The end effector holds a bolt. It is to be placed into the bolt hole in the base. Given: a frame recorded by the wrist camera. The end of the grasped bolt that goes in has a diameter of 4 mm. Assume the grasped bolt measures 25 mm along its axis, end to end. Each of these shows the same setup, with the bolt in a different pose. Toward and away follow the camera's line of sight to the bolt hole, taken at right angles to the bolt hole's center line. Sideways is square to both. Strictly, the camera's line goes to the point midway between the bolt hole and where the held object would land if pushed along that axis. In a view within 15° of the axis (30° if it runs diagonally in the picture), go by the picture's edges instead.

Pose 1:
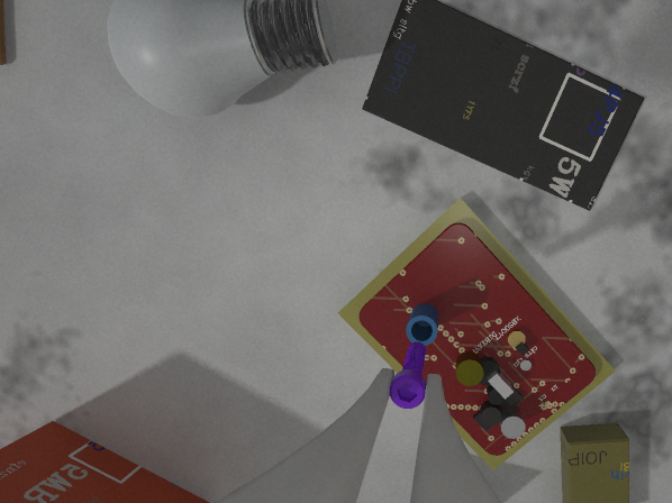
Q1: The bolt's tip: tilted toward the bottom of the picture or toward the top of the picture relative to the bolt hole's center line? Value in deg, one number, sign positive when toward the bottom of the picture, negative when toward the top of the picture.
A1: 0
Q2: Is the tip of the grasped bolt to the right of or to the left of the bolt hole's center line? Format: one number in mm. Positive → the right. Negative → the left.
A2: 0
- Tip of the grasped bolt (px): (417, 349)
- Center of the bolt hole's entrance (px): (421, 330)
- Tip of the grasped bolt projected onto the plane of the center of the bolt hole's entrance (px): (421, 330)

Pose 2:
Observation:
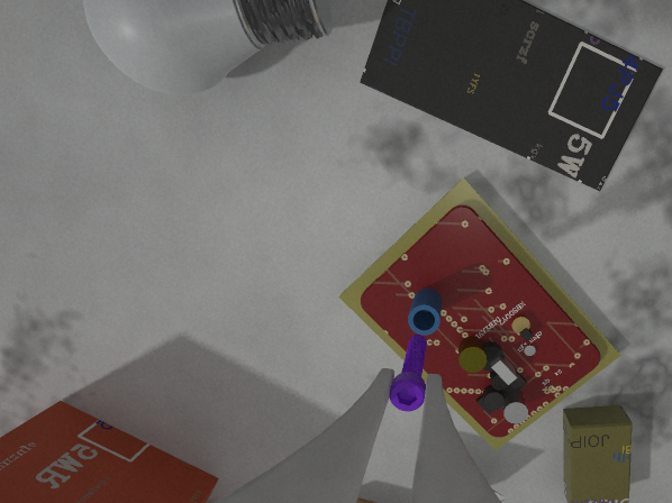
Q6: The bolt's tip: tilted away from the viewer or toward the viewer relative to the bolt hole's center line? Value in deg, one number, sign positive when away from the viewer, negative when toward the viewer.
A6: 0
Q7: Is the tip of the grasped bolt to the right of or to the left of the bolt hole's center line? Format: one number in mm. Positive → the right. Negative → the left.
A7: 0
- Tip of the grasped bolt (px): (418, 342)
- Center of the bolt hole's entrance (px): (424, 320)
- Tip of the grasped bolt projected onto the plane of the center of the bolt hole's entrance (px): (422, 320)

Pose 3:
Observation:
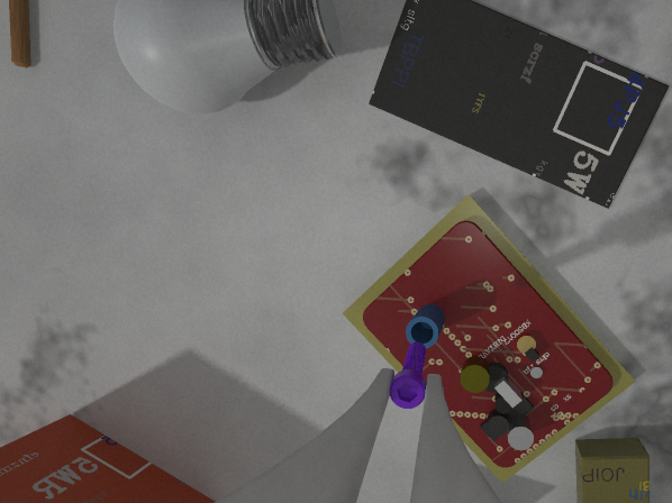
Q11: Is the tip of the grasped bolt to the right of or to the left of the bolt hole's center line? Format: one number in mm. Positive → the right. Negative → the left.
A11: 1
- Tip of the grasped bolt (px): (417, 349)
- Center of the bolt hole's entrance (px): (422, 332)
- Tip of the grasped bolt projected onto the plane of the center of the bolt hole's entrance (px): (424, 337)

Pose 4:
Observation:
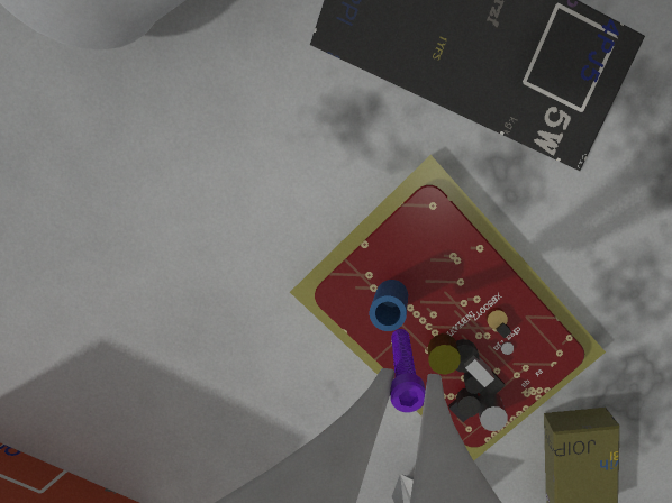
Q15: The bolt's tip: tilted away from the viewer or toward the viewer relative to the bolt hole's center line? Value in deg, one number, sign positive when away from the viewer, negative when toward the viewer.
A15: -5
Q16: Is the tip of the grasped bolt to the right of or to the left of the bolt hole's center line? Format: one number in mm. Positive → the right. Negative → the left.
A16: 3
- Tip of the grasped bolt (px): (400, 336)
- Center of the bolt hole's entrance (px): (387, 313)
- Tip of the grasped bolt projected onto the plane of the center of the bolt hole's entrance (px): (400, 336)

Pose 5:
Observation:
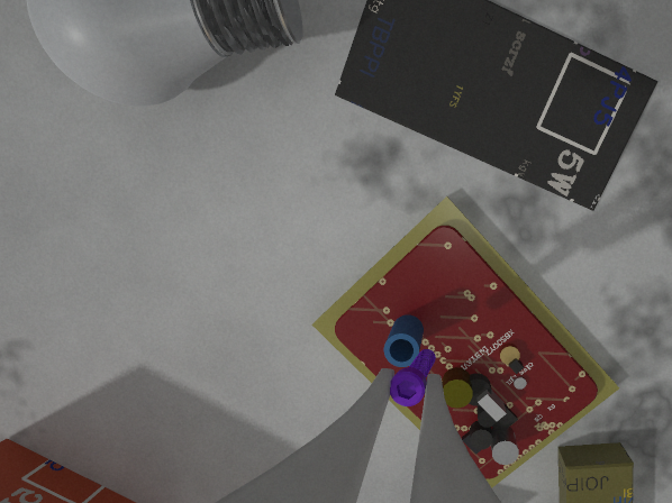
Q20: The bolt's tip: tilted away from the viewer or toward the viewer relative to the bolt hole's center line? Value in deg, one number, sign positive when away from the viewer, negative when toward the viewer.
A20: 6
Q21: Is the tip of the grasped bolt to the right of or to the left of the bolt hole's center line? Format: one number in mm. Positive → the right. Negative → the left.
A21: 6
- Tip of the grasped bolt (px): (427, 357)
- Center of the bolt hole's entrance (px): (401, 350)
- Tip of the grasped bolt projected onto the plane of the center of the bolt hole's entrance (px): (427, 354)
